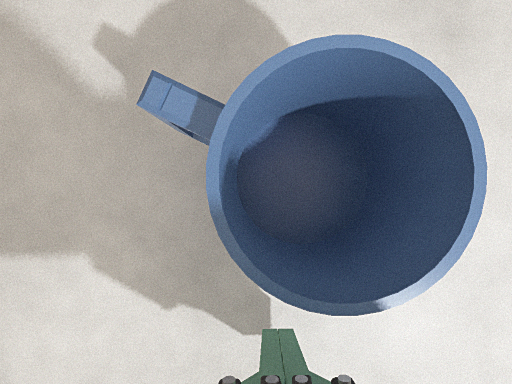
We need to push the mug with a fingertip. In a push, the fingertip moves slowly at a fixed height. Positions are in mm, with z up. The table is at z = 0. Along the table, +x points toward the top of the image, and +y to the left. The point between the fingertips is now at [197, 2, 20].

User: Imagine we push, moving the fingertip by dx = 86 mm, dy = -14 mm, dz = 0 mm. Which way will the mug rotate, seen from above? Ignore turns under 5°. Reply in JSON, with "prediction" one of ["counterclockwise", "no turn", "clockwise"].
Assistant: {"prediction": "counterclockwise"}
